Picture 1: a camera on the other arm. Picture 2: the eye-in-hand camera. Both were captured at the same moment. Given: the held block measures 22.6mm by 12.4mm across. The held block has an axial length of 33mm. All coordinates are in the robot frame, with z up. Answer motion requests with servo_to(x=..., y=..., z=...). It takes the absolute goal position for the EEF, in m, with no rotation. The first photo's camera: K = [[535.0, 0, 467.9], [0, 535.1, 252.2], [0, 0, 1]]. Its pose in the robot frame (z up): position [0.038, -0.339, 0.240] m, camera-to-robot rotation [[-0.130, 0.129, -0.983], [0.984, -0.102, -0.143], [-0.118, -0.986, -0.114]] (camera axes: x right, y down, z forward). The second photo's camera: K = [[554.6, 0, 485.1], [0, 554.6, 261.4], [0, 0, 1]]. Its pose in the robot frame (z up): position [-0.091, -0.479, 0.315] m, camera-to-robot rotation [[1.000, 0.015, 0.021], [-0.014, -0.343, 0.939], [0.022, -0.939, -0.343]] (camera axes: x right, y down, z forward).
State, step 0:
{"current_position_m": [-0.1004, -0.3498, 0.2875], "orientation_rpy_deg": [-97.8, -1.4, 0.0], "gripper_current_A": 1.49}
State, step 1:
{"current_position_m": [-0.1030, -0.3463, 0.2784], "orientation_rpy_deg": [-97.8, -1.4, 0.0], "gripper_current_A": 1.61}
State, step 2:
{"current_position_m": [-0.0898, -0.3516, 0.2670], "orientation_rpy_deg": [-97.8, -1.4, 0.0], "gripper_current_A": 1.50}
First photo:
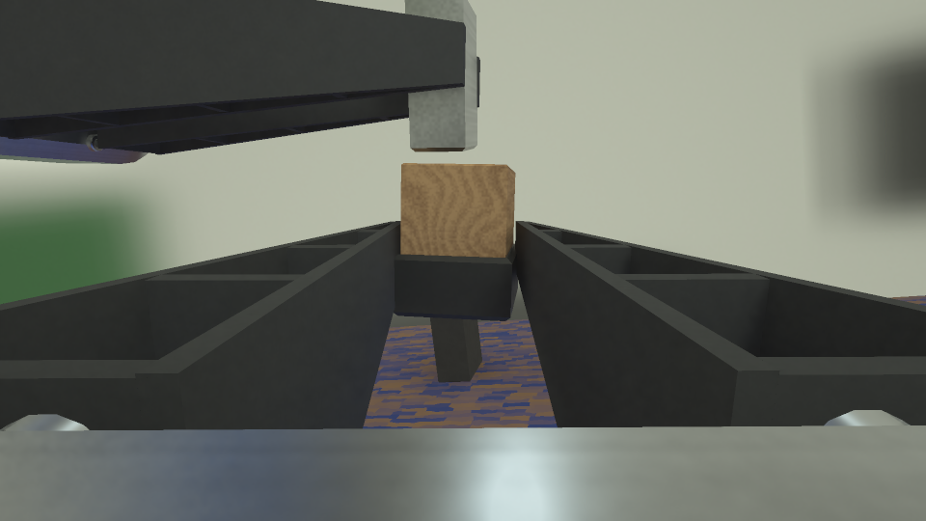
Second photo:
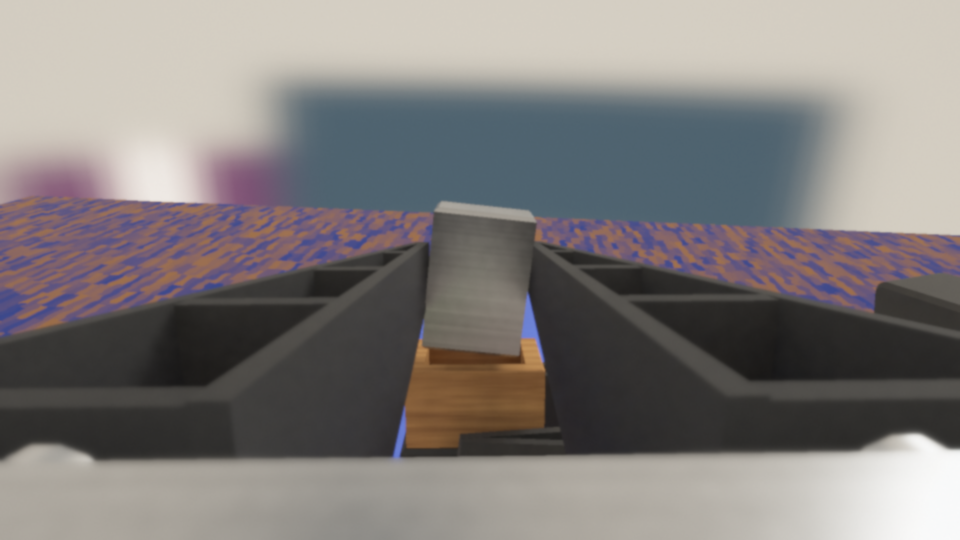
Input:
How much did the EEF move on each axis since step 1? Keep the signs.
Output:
[0.0132, -0.0053, -0.0114]
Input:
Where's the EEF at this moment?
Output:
[-0.0898, -0.3516, 0.2670]
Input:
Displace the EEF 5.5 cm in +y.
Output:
servo_to(x=-0.0898, y=-0.2966, z=0.2670)
